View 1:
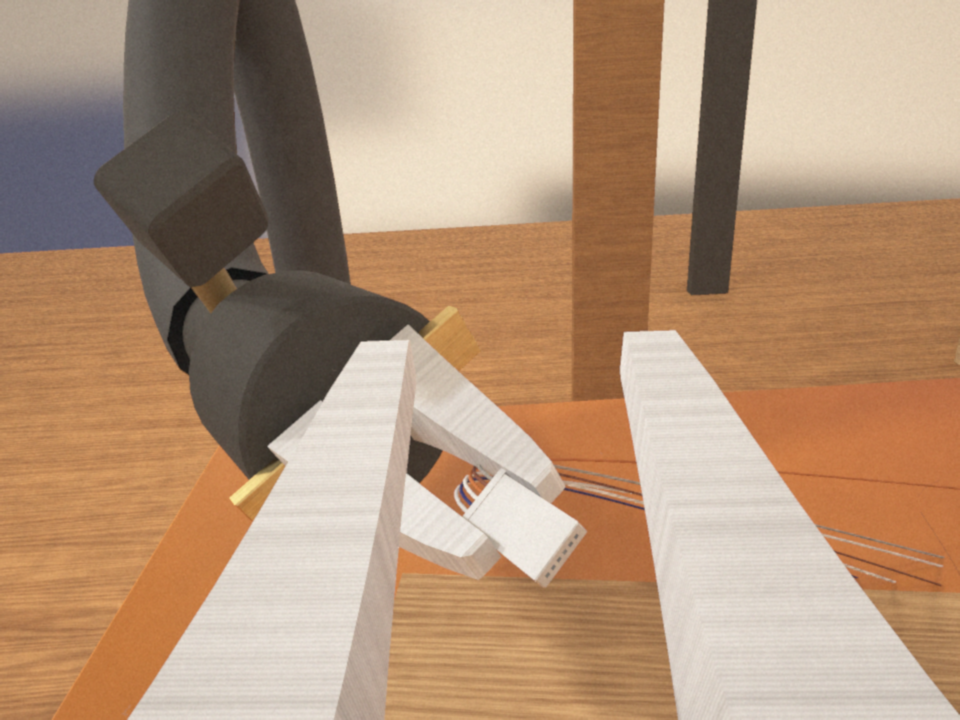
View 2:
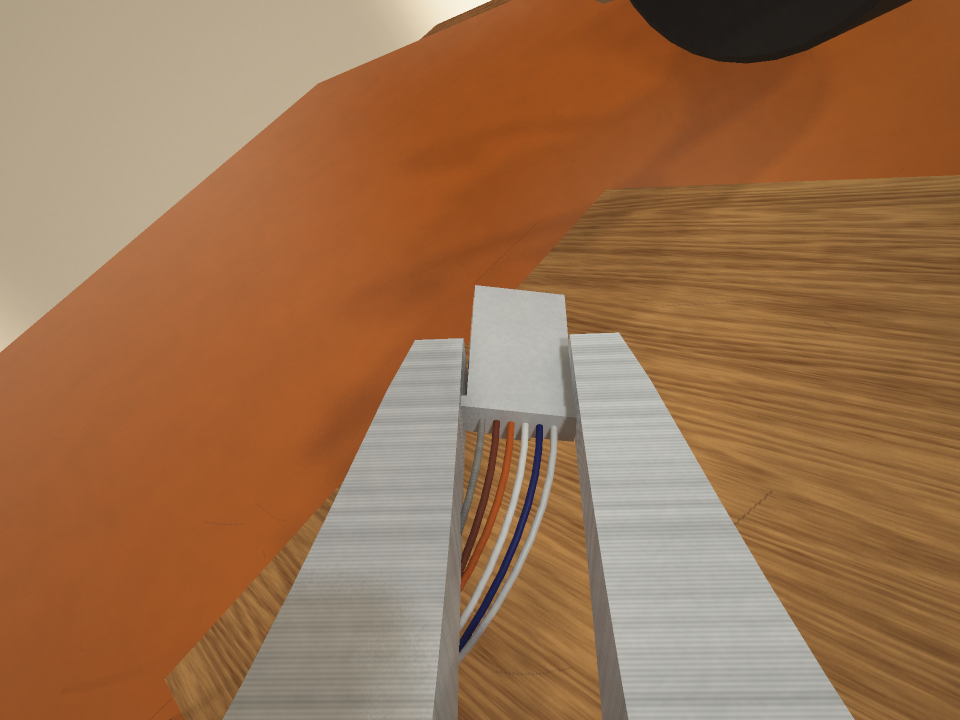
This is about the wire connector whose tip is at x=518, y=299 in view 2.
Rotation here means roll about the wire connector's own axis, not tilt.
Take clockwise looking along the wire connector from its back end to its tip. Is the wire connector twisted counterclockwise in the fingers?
no
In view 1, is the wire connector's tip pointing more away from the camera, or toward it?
toward
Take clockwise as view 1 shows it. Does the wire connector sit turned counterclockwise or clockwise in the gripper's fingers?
counterclockwise
